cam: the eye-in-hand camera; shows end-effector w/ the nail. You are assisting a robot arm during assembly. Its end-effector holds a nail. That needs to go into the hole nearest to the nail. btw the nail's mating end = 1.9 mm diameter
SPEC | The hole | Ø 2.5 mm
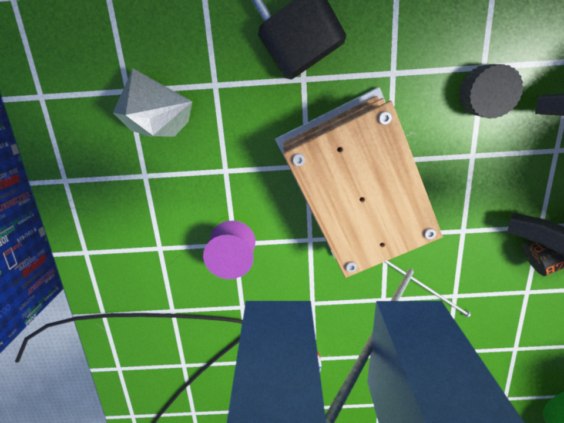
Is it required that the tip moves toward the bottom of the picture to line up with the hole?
no
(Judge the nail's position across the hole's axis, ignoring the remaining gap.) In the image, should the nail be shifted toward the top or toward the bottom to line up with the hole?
Toward the top
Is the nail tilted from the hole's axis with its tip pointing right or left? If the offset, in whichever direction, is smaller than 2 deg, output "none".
right
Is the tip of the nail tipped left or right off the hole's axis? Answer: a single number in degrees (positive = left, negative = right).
-29
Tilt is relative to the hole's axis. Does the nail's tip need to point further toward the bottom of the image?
No
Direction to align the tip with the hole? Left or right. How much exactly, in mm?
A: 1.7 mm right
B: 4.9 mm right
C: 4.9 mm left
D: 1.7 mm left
C
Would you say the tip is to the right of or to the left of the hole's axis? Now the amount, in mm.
right, 4.9 mm
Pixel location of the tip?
[412, 268]
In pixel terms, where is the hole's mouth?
[362, 199]
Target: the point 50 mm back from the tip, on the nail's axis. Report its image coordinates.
[368, 347]
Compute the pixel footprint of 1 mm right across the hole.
2.1
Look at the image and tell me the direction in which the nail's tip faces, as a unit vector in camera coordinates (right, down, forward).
[0.49, -0.22, 0.85]
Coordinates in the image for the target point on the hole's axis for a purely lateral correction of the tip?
[398, 260]
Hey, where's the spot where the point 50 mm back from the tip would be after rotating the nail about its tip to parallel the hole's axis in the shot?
[489, 389]
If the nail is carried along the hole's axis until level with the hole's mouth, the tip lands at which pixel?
[371, 205]
